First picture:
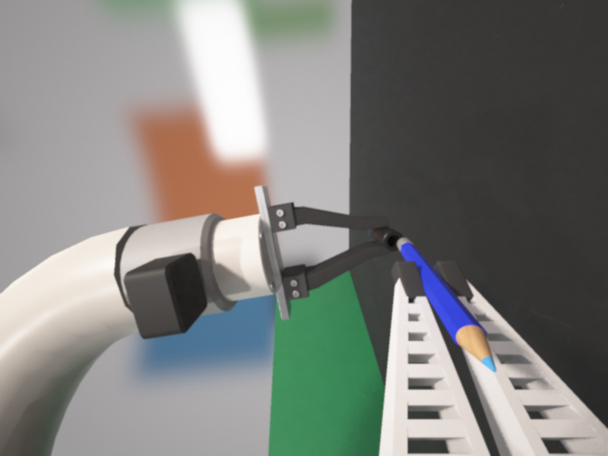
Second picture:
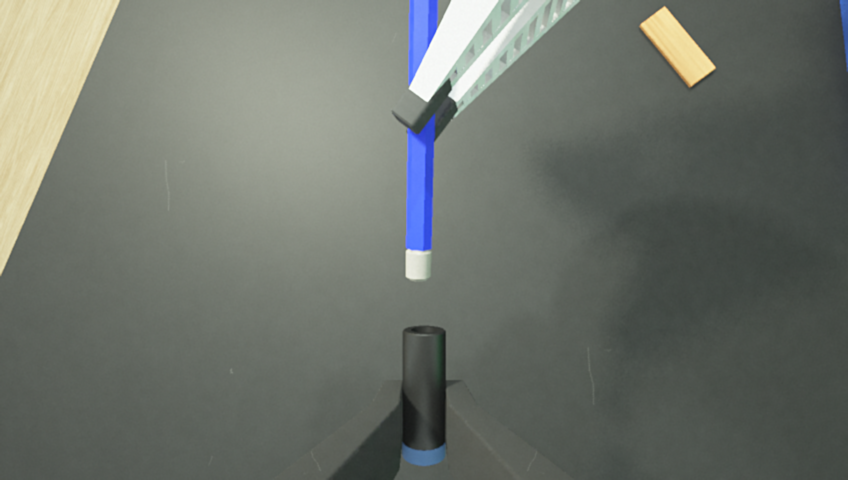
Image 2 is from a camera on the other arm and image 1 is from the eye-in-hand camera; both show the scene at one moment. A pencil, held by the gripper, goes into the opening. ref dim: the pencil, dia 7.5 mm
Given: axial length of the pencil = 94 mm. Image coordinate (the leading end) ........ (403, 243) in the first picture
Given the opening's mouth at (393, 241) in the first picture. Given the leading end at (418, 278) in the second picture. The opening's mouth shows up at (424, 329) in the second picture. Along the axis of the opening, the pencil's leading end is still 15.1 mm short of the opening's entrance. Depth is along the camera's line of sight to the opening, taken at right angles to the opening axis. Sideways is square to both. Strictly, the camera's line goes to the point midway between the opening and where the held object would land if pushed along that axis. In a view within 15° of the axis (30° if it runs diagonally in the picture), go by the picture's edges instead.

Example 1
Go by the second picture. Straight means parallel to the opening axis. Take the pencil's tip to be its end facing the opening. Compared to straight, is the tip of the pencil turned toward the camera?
No
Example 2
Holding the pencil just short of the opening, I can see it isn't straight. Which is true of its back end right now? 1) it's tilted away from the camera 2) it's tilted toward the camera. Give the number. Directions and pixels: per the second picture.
2
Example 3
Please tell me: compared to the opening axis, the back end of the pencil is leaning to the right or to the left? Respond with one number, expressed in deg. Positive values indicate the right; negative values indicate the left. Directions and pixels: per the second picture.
+1
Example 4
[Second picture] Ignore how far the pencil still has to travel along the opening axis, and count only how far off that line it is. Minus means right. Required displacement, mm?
-1.8 mm
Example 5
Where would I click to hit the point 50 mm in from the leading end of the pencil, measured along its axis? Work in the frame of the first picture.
(430, 280)
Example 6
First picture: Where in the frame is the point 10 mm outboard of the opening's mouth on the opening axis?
(399, 244)
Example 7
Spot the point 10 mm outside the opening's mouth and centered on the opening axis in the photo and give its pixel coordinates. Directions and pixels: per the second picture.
(424, 296)
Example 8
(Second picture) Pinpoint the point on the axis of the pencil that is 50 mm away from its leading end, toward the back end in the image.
(421, 104)
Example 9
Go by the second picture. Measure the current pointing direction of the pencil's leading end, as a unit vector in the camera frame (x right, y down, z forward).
[-0.02, 0.98, 0.18]
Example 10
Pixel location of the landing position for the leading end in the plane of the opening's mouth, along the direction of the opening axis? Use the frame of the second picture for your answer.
(418, 329)
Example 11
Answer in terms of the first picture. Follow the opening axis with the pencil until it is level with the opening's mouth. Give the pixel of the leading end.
(394, 238)
